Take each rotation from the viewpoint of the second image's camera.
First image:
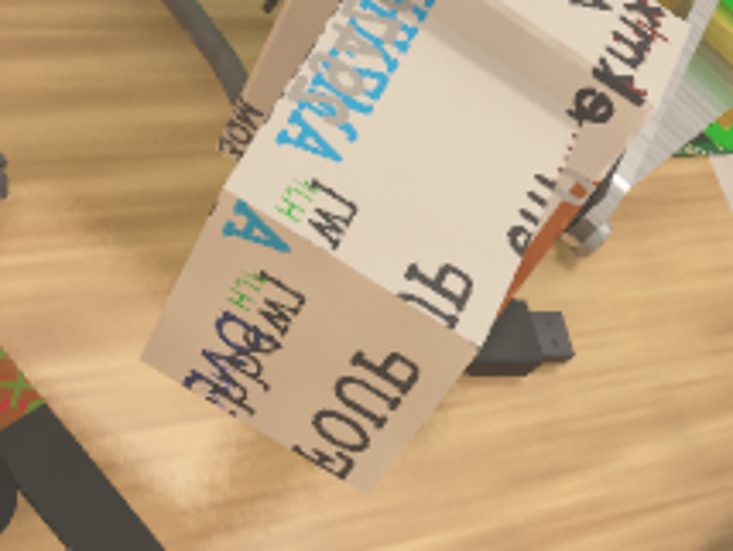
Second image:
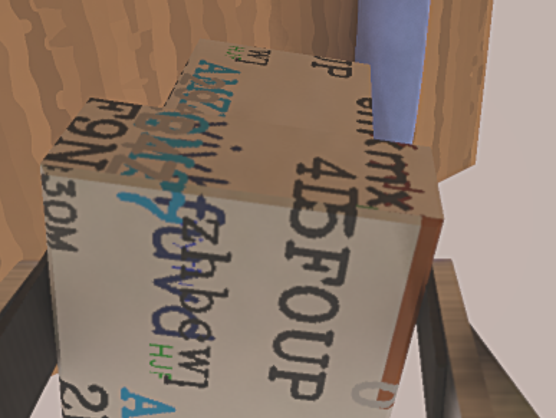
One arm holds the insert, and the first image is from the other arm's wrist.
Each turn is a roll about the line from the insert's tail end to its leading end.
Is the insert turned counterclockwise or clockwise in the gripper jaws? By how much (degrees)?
clockwise, 9°
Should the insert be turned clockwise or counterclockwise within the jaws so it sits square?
counterclockwise
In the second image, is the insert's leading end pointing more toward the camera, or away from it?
away
